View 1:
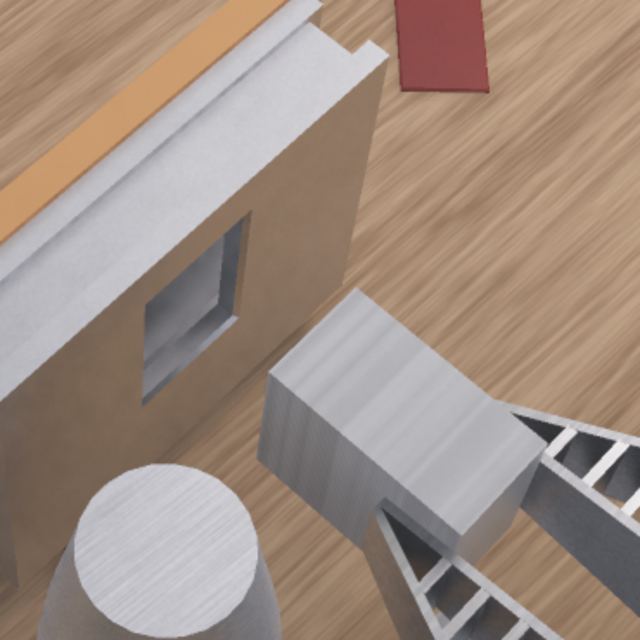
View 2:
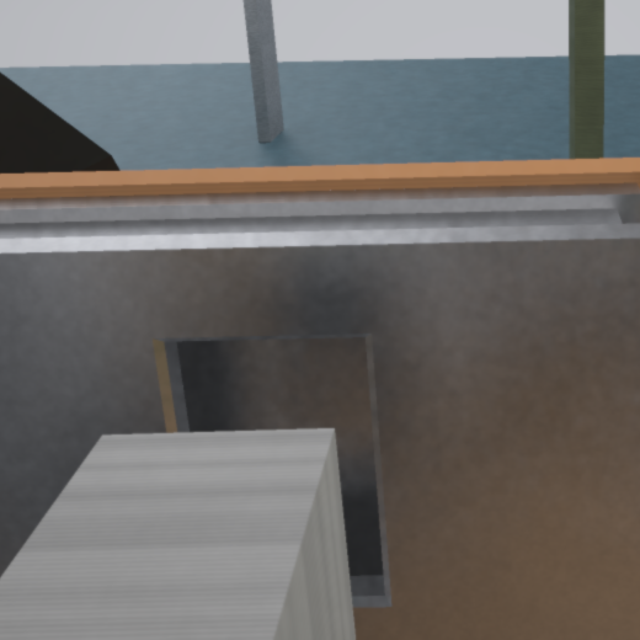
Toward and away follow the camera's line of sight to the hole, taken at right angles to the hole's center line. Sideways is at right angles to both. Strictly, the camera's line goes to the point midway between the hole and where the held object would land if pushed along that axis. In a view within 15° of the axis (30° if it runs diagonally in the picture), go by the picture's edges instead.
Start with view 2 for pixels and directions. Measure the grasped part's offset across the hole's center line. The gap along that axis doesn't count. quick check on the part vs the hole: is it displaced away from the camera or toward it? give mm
toward the camera, 5.5 mm
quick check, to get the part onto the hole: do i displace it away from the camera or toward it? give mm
away from the camera, 5.5 mm
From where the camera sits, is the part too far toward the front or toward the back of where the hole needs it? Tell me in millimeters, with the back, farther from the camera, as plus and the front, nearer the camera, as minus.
-5.5 mm
